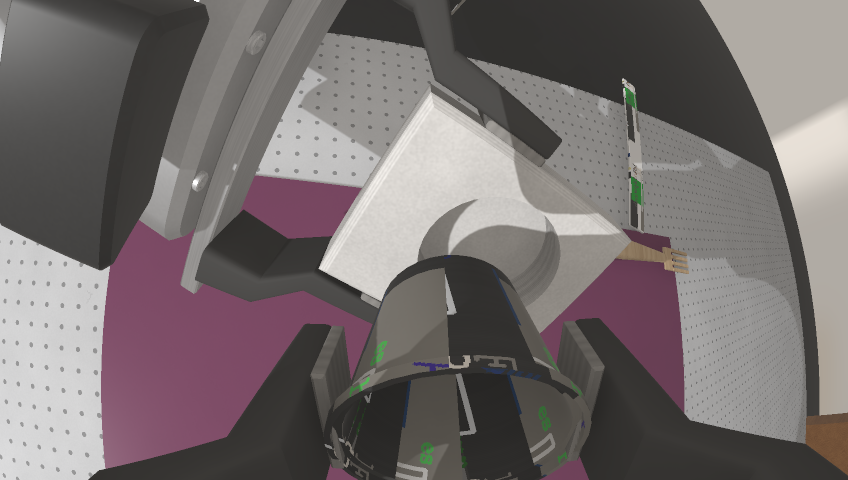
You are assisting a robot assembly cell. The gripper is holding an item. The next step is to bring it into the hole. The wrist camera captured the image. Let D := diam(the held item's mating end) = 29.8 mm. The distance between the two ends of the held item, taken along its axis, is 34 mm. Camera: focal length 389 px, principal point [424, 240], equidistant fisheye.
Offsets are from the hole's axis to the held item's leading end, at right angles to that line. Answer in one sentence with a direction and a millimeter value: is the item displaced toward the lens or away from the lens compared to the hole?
It is displaced 3 mm away from the lens.

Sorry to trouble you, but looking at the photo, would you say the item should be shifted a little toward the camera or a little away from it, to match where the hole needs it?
toward

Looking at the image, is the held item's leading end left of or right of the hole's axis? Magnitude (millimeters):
Left, 11 mm

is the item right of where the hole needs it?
no
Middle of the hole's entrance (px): [490, 264]
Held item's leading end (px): [450, 312]
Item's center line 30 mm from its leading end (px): [457, 431]
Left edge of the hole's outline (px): [418, 275]
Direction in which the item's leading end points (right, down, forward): [0.01, -0.50, 0.86]
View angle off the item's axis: 41°
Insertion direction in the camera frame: [0.01, -0.50, 0.86]
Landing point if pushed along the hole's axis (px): [447, 281]
